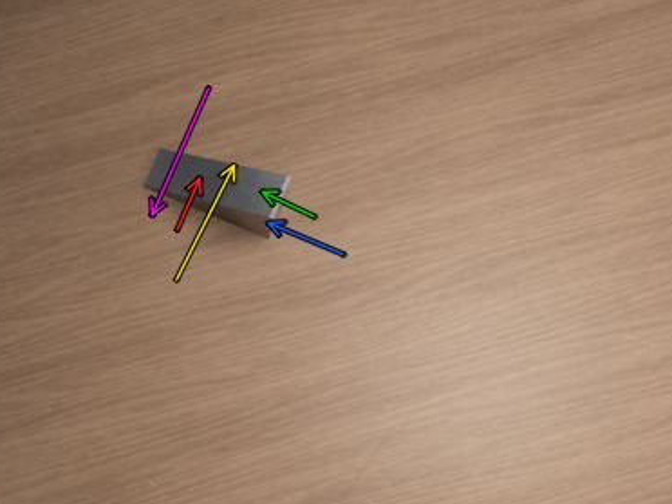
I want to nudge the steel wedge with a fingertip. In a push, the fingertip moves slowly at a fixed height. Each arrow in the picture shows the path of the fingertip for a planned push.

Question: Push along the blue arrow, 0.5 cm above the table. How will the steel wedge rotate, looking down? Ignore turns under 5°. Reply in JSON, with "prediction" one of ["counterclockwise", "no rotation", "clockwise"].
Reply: {"prediction": "no rotation"}
